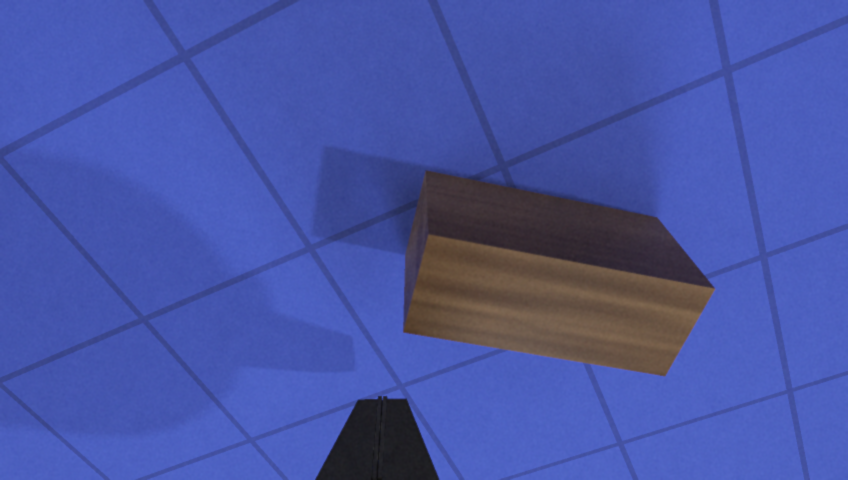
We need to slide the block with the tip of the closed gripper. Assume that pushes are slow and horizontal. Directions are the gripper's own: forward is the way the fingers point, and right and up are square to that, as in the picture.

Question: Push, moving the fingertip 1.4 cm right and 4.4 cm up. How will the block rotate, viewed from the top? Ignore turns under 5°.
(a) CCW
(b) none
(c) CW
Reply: c
